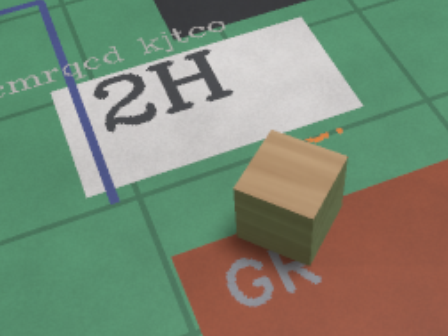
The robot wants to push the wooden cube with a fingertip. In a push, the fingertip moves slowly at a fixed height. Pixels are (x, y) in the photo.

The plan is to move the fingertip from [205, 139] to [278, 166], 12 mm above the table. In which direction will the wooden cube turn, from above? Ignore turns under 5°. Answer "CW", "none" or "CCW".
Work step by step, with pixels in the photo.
In the photo, it goes mostly right.
The center of mass is at [290, 198].
The push's line passes above the center of mass.
Pushing right, above the center of mass, turns it clockwise.
Answer: CW
